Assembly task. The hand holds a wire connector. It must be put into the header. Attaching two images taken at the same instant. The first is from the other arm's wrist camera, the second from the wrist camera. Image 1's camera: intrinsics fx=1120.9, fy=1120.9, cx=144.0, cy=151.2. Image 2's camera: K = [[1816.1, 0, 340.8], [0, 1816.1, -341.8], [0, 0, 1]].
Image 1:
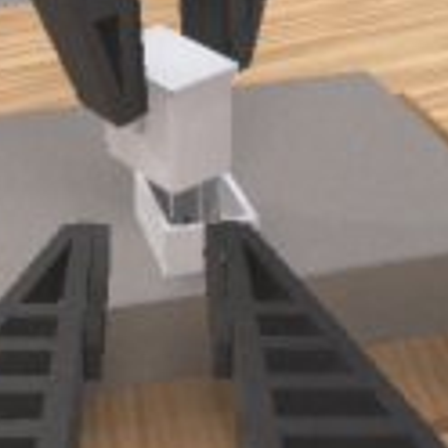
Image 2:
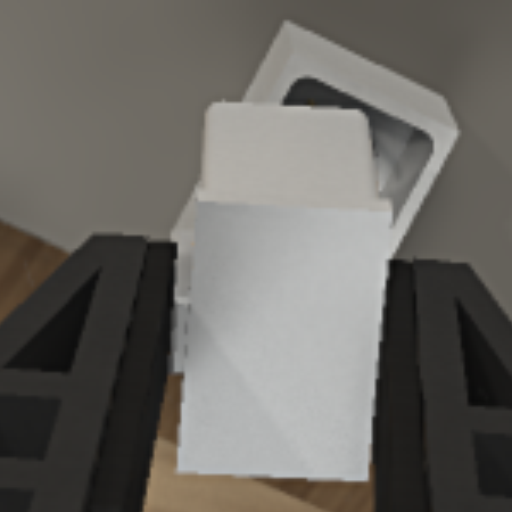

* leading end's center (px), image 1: (168, 160)
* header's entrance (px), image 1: (193, 193)
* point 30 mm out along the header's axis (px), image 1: (192, 47)
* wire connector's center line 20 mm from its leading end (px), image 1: (165, 64)
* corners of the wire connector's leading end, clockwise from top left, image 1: (105, 151), (164, 126), (234, 169), (173, 197)
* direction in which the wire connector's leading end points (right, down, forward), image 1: [0.04, 0.86, 0.51]
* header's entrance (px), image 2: (316, 205)
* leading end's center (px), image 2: (279, 215)
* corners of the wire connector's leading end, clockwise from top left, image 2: (206, 99), (370, 108), (350, 329), (189, 321)
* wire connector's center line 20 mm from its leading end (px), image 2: (283, 332)
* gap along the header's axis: 0.0078 m
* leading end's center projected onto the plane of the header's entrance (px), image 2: (273, 181)
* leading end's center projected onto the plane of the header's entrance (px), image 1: (169, 196)
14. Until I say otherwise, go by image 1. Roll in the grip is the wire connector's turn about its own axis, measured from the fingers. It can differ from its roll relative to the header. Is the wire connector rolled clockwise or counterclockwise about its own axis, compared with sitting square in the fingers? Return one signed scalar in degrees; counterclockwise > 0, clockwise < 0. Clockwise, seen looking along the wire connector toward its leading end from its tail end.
0
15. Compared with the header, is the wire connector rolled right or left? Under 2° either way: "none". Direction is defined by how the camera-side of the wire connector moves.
right
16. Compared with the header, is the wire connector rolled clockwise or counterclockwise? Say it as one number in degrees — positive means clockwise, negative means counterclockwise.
-24
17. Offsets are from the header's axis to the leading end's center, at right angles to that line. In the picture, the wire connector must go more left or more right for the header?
More right
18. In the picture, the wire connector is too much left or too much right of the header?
Too much left
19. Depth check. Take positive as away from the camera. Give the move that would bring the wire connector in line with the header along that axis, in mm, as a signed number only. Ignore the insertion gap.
+0.9
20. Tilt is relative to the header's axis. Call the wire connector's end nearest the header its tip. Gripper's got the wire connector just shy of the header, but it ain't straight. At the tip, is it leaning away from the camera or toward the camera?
Away
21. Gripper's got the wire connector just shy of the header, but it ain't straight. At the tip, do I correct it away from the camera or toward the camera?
Toward
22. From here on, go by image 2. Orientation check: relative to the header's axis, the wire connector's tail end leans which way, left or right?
left
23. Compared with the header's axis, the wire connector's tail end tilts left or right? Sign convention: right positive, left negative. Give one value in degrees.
-3
